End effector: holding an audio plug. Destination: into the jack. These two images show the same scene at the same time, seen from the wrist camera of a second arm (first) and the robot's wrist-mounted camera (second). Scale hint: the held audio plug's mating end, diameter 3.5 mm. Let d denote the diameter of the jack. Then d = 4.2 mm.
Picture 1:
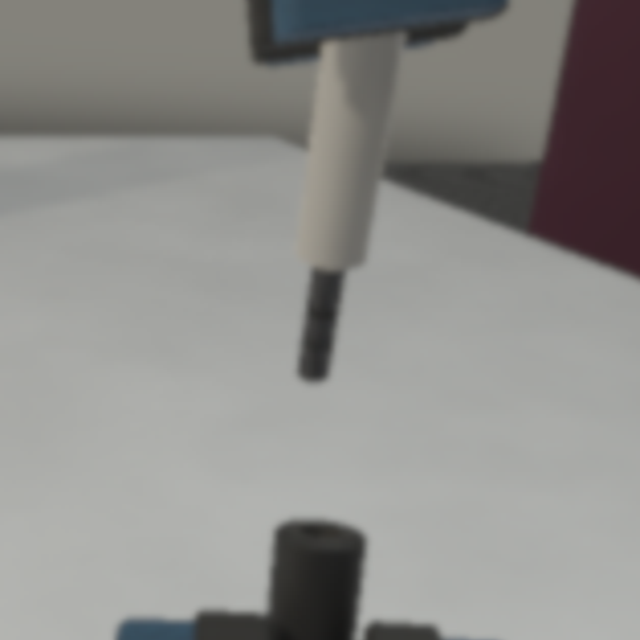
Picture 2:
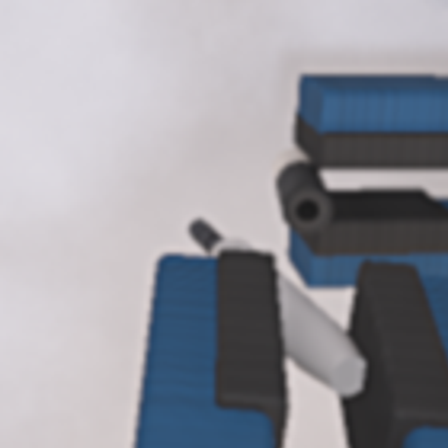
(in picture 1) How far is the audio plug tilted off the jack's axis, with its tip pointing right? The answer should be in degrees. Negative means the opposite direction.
-3
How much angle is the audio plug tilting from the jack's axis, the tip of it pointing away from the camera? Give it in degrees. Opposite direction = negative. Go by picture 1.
20
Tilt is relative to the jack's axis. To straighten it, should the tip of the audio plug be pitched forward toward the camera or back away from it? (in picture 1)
The tip should be pitched forward toward the camera.
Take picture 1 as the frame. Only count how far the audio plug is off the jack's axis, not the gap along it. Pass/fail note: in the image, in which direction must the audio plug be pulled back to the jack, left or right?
Right
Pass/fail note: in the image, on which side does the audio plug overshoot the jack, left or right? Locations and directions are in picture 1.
Left
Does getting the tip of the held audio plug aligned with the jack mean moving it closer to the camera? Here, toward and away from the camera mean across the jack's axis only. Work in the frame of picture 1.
yes
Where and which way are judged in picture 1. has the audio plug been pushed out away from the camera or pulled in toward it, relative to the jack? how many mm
pushed out away from the camera, 18.0 mm
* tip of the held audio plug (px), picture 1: (312, 378)
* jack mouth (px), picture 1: (320, 531)
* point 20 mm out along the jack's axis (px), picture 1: (342, 314)
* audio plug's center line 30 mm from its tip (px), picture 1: (356, 90)
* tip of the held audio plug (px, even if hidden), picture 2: (197, 227)
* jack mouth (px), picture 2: (307, 210)
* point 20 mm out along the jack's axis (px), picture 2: (321, 255)
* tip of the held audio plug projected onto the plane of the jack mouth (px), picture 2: (198, 205)
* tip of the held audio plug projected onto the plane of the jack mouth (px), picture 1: (302, 479)
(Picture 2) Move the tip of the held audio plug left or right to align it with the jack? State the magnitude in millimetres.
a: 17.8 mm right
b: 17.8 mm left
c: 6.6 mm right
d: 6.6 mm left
a
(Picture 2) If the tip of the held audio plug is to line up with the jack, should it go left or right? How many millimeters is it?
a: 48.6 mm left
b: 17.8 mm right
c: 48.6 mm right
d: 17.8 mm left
b
